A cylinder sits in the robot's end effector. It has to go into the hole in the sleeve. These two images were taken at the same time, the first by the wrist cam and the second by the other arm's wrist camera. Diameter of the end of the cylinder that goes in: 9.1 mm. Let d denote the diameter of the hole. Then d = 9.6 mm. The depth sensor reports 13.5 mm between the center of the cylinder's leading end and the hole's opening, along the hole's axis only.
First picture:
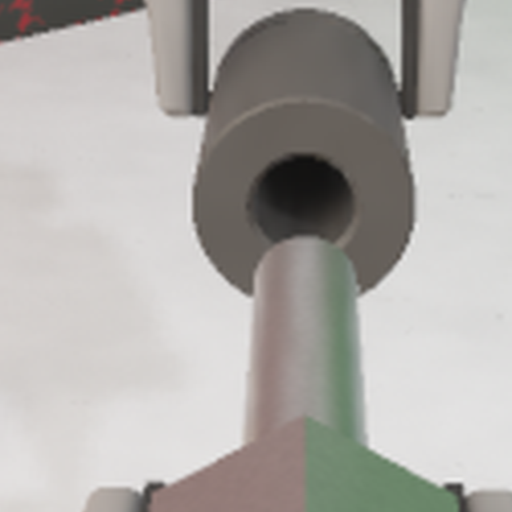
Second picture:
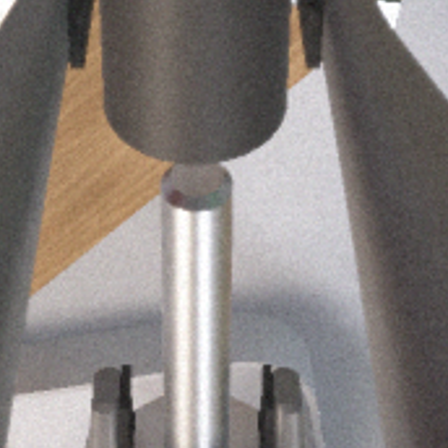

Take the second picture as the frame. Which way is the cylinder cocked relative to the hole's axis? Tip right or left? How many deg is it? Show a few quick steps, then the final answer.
Tip at [196, 176]
30 mm back along its center line: [196, 349]
If it were straight, that would be at [196, 349]
The difference has a component of 0.0 px left
At about 7.51 px/mm, that's 0.0 / 7.51 = 0.0 mm
Its rear end leans asin(0.0 / 30) = 0° that way
So: 0°

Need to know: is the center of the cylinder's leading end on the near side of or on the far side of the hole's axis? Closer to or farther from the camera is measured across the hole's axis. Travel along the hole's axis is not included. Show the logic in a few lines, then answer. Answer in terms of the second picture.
The second picture: tip at [196, 176], hole at [195, 100]
The first picture: tip at [305, 280], hole at [304, 207]
Let g be the gap along the axis, d the offset away from the second picture's camera, and s the offset to the right in the second picture
s ≈ 0.2 mm
In the second picture it looks 8.9 mm out along the axis: 0.76 g - 0.65 d = 8.9
In the first picture it looks 6.4 mm out along the axis: 0.33 g + 0.95 d = 6.4
Solving: g = 13.5 mm, d = 2.1 mm
So: far side
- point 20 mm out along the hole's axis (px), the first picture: [303, 285]
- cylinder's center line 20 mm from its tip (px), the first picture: [305, 375]
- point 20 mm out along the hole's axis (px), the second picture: [195, 229]
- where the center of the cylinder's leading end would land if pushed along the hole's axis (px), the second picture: [196, 88]
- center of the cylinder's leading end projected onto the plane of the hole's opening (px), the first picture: [305, 228]
